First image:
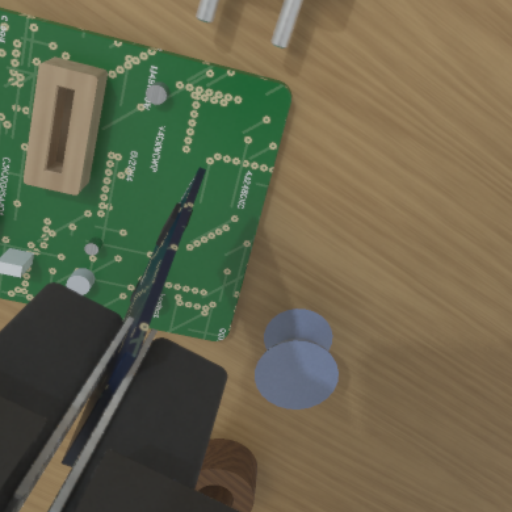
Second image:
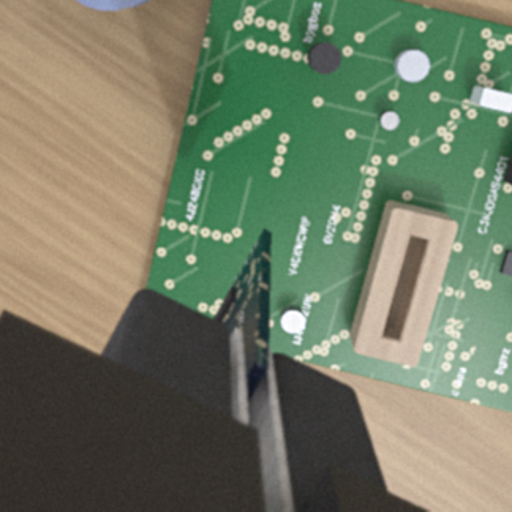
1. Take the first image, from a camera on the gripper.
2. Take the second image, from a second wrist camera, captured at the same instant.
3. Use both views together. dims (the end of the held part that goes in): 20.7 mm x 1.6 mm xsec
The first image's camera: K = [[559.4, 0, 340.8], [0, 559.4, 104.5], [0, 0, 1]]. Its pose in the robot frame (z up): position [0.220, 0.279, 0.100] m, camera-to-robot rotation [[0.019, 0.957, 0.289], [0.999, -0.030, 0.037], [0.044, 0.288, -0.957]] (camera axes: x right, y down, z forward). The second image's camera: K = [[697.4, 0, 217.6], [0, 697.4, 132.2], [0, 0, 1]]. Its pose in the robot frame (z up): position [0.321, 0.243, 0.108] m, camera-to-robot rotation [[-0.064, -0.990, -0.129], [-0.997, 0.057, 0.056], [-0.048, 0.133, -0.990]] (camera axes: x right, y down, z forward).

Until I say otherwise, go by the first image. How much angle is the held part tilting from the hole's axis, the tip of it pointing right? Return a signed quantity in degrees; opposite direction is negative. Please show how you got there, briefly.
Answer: Tip at (182, 204)
50 mm back along its center line: (112, 376)
If it were straight, that would be at (99, 369)
The difference has a component of 11.5 px right
At about 7.3 px/mm, that's 11.5 / 7.3 = 1.6 mm
Its back end leans asin(1.6 / 50) = 2° that way, so its tip points left
So: -2
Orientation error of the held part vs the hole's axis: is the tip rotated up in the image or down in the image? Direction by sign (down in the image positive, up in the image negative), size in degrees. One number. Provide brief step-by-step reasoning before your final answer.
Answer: Tip at (182, 204)
50 mm back along its center line: (112, 376)
If it were straight, that would be at (99, 369)
The difference has a component of 7.3 px down in the image
At about 5.94 px/mm, that's 7.3 / 5.94 = 1.2 mm
Its back end leans asin(1.2 / 50) = 1° that way, so its tip points up in the image
So: -1
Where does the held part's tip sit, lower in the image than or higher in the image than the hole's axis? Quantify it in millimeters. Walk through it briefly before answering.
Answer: Tip at (182, 204), hole at (59, 131)
Gap along the axis ≈ 20.6 mm
Pushed straight in, it lands at (200, 168)
Its miss has a component of 39.3 px down in the image
Scale that way ≈ 3.68 px/mm
Offset = 39.3 / 3.68 = 10.7 mm
So: 10.7 mm lower
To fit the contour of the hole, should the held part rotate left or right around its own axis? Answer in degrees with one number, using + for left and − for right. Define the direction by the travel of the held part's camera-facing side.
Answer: 15
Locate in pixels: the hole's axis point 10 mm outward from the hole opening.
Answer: (40, 145)
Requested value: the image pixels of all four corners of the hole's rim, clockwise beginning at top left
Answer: (57, 86), (74, 90), (61, 174), (45, 170)
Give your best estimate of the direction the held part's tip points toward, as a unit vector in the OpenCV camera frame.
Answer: [-0.08, -0.31, 0.95]
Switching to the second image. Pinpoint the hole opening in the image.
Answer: (405, 288)
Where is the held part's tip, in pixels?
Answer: (240, 277)
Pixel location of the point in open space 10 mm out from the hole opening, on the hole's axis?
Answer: (416, 306)
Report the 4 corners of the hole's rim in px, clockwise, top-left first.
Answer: (410, 235), (428, 240), (399, 340), (382, 336)
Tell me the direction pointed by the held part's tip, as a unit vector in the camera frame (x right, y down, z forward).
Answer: [0.08, -0.11, 0.99]
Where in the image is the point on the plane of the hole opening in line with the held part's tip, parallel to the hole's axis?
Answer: (242, 245)
